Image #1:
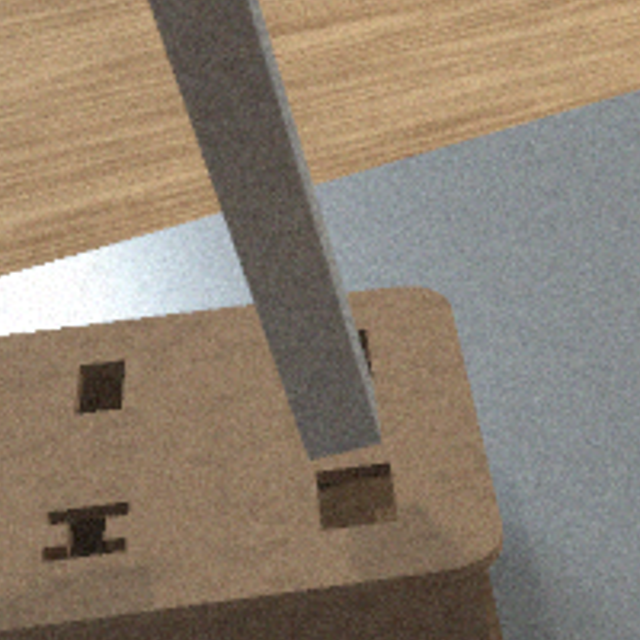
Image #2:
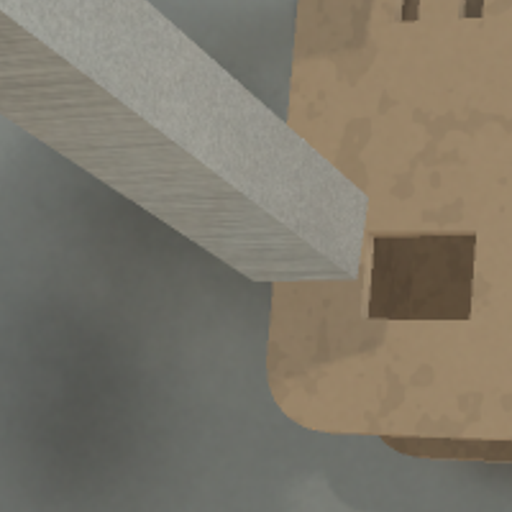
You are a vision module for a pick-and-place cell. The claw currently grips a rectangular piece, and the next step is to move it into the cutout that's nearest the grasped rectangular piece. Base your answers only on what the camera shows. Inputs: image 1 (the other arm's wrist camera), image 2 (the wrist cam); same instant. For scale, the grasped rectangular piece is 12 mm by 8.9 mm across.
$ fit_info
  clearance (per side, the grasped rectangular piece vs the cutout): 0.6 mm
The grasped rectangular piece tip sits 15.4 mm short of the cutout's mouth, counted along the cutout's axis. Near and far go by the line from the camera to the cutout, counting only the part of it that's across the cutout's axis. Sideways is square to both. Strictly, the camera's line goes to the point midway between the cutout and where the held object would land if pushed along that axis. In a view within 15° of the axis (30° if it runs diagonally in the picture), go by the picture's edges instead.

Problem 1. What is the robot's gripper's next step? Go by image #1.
Swing the rectangular piece's tail end 7.5 degrees right and 4.1 degrees farther from the camera, pivoting on its tip. Shift the rectangular piece 6 mm farther from the camera. Then push it straight in.
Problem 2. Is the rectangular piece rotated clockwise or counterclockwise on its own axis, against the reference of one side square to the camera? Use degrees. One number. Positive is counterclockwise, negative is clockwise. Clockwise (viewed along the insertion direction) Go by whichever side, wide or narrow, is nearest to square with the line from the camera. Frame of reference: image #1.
-6.5
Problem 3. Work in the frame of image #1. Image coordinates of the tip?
(342, 422)
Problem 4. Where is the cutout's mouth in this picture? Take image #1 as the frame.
(355, 495)
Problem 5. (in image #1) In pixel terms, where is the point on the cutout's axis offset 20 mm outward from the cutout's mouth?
(336, 365)
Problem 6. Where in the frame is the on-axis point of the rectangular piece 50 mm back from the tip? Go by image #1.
(217, 36)
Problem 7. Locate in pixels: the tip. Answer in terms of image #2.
(312, 240)
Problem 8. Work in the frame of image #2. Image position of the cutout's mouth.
(417, 275)
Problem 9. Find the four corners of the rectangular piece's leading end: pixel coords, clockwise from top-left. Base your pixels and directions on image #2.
(268, 202), (369, 198), (357, 280), (255, 282)
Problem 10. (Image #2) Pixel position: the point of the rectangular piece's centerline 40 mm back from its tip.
(70, 56)
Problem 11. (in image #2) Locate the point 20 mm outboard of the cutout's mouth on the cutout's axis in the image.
(346, 232)
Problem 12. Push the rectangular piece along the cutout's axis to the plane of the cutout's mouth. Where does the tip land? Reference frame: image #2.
(369, 273)
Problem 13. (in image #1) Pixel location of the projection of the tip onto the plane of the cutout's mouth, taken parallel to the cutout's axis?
(357, 523)
